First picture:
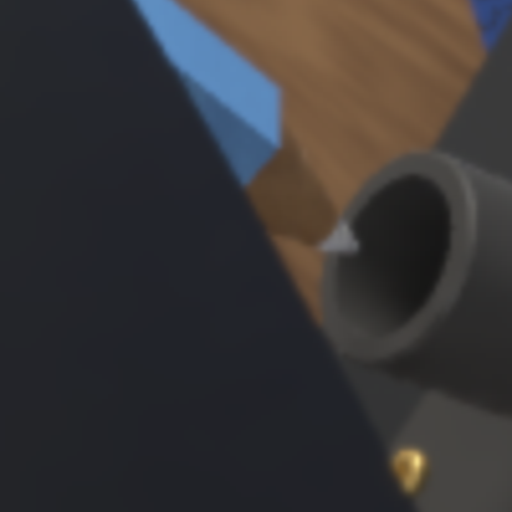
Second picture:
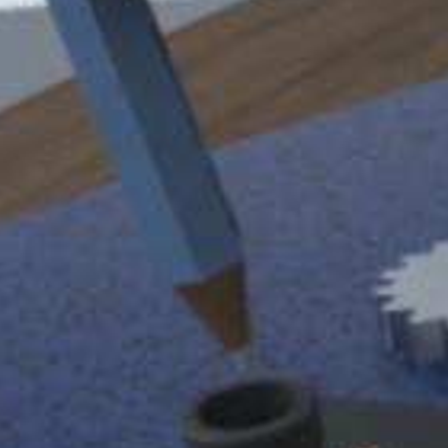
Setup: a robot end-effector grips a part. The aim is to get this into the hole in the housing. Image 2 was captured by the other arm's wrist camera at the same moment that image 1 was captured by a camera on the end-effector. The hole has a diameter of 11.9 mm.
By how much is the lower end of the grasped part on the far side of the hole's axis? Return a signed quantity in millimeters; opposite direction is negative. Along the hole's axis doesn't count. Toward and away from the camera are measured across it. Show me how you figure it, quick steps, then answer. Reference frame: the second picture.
The second picture: leading end at (249, 370), hole at (247, 405)
The first picture: leading end at (351, 249), hole at (391, 255)
Let g be the gap along the axis, d the offset away from the second picture's camera, and s the offset to the right in the second picture
s ≈ 0.9 mm
In the second picture it looks 3.9 mm out along the axis: 0.91 g + 0.42 d = 3.9
In the first picture it looks 2.7 mm out along the axis: 0.79 g - 0.58 d - 0.22 s = 2.7
Solving: g = 4.0 mm, d = 0.5 mm
Answer: 0.5
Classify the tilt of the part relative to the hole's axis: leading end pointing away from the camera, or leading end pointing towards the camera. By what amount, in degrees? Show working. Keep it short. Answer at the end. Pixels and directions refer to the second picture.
If it were straight, the part would be seen about 66° from end-on
It's seen about 72° from end-on
Its tail end leans 72 - 66 = 6° away from the camera, so its leading end points towards the camera
Answer: towards, 6°
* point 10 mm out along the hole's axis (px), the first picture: (284, 211)
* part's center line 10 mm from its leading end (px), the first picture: (256, 173)
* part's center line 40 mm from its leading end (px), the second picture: (111, 35)
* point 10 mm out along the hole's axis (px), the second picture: (232, 324)
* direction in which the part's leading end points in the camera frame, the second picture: [0.31, 0.85, 0.43]
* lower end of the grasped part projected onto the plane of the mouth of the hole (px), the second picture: (254, 402)
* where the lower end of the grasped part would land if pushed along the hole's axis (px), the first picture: (394, 266)
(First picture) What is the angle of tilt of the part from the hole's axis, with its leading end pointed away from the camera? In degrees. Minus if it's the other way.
0
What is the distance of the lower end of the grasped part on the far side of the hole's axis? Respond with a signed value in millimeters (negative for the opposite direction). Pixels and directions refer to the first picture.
-0.7
